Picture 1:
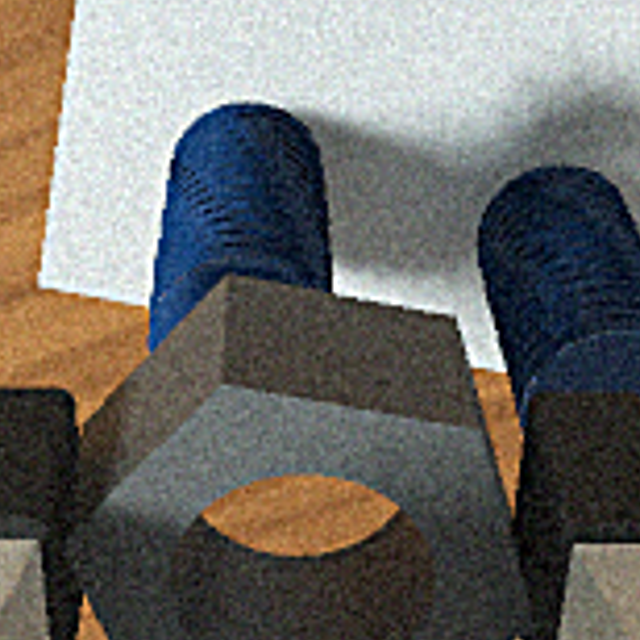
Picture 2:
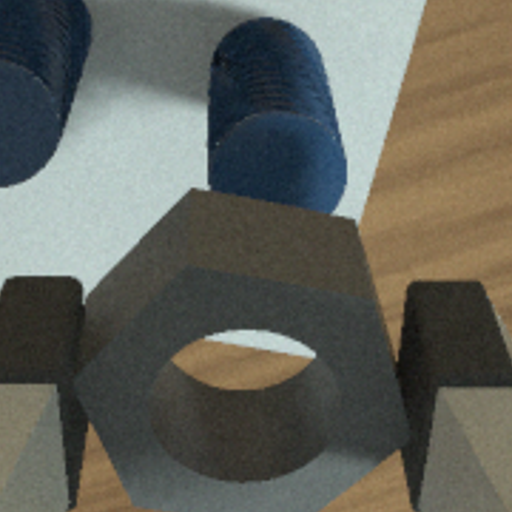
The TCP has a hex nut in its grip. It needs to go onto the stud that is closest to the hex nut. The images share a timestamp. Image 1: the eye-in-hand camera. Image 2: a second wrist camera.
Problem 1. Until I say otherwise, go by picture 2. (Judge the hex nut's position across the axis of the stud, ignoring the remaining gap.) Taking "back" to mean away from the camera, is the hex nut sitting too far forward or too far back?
too far back
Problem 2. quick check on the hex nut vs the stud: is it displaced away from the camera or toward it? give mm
away from the camera, 5 mm
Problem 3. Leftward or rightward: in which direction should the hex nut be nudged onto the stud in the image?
Rightward
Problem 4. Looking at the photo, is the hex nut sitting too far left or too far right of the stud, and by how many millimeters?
Too far left, 6 mm
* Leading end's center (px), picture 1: [298, 460]
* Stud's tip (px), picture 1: [241, 347]
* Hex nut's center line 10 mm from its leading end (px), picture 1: [300, 530]
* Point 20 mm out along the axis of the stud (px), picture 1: [238, 456]
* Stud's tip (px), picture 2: [278, 178]
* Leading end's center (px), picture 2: [242, 321]
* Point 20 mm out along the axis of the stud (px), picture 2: [285, 250]
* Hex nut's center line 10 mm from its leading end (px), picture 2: [244, 371]
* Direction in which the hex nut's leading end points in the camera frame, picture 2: [0.02, -0.59, 0.81]
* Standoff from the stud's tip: 28 mm
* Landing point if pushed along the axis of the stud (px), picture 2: [239, 210]
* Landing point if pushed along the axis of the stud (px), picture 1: [293, 303]
